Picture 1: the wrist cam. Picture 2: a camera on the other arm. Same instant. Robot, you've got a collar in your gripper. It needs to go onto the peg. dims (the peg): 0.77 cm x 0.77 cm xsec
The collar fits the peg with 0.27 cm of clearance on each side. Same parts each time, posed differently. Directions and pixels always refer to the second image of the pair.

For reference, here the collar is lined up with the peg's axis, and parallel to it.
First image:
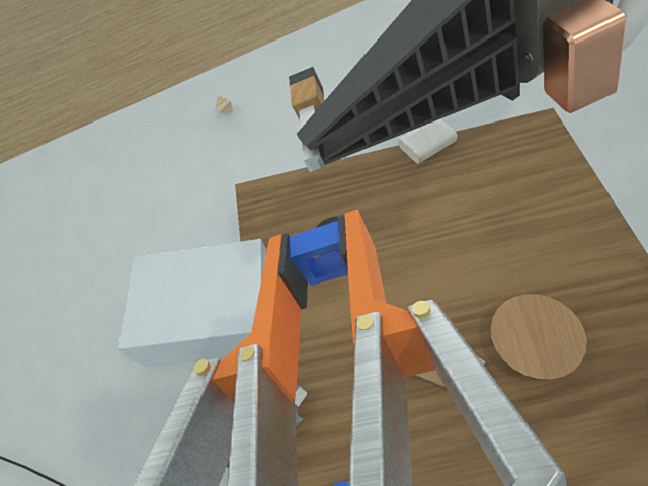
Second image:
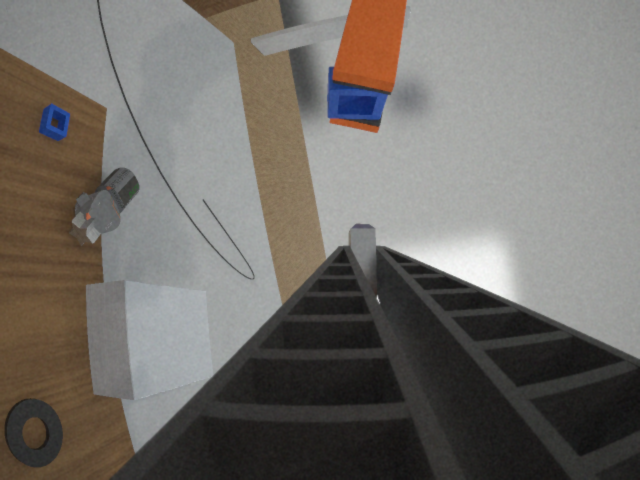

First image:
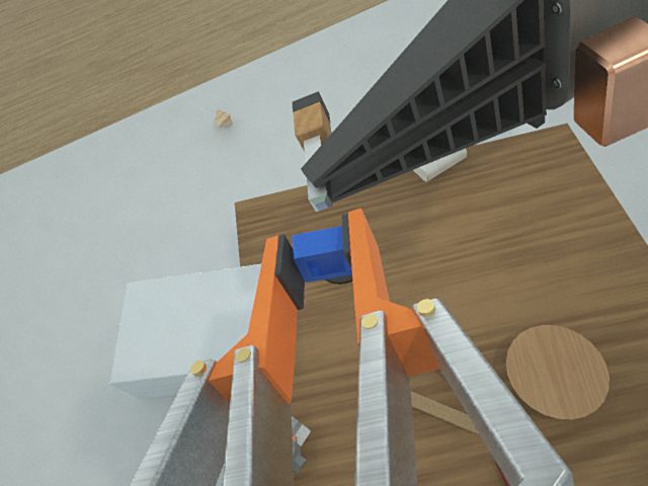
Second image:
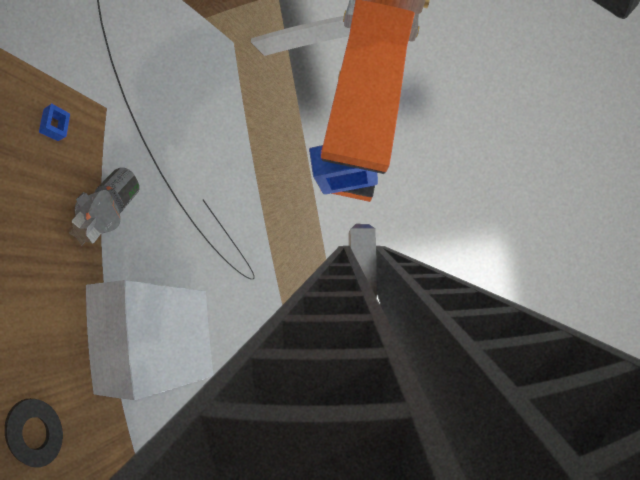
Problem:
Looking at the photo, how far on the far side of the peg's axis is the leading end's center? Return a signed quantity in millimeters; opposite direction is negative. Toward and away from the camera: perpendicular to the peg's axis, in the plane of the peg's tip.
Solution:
1.6
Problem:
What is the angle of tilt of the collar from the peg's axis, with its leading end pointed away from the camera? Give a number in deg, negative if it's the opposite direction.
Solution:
-0.5
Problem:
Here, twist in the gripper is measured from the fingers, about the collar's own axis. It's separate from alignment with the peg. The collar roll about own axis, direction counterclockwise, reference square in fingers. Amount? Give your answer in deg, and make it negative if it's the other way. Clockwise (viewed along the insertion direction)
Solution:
-10.4
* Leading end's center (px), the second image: [347, 180]
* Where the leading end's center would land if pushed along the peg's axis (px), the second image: [349, 226]
